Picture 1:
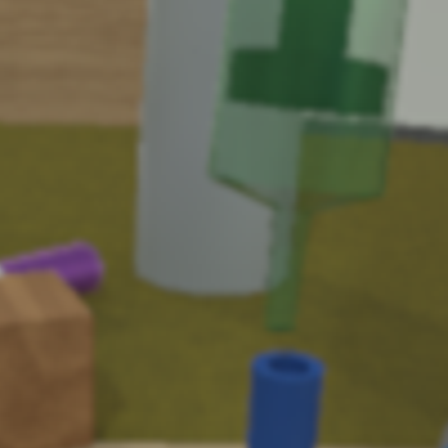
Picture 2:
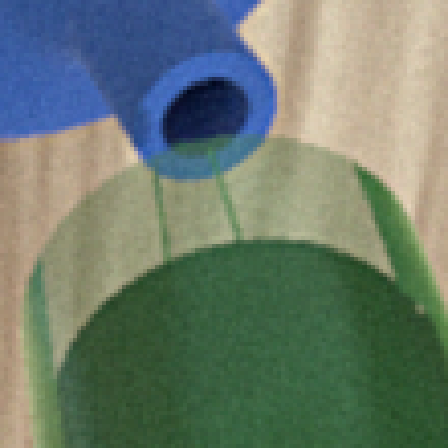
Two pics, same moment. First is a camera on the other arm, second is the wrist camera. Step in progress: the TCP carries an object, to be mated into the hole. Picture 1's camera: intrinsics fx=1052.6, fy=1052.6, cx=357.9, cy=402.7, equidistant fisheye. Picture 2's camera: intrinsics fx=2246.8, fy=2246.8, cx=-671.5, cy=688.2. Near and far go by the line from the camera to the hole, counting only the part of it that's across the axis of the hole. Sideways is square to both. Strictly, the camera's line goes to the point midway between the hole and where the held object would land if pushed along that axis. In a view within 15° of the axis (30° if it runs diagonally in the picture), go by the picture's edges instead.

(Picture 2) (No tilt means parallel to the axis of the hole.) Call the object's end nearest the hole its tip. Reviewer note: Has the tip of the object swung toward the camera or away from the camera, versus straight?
The tip has swung 8° away from the camera.
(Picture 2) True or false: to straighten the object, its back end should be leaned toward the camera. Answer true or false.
false
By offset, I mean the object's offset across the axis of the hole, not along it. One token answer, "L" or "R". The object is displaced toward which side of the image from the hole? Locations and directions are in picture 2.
L
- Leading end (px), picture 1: (278, 329)
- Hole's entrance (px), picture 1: (288, 365)
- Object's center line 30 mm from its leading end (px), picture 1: (308, 81)
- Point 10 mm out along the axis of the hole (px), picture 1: (294, 287)
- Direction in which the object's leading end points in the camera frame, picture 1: [-0.12, 0.97, 0.22]
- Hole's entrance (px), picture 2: (205, 117)
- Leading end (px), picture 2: (184, 170)
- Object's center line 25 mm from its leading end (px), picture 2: (236, 383)
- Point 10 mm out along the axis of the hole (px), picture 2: (258, 196)
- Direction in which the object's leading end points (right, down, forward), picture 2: [0.18, -0.63, 0.76]
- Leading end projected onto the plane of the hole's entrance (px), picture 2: (166, 141)
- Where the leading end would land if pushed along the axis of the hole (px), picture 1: (276, 357)
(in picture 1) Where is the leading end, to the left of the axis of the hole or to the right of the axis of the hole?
Left
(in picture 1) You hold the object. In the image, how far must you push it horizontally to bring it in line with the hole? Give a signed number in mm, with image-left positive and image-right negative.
-1 mm
